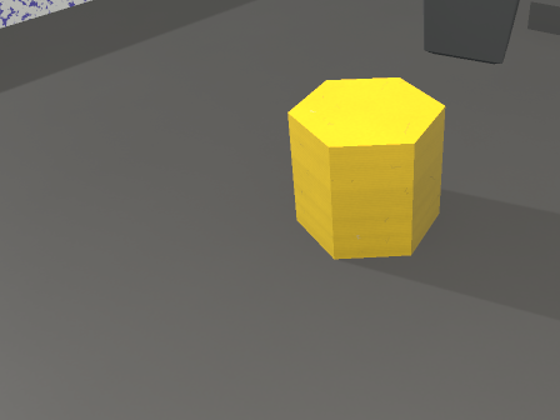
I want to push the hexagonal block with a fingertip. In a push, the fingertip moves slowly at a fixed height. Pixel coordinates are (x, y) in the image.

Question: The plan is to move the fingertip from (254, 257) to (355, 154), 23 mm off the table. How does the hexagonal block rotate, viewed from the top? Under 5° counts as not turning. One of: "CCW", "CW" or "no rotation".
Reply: no rotation
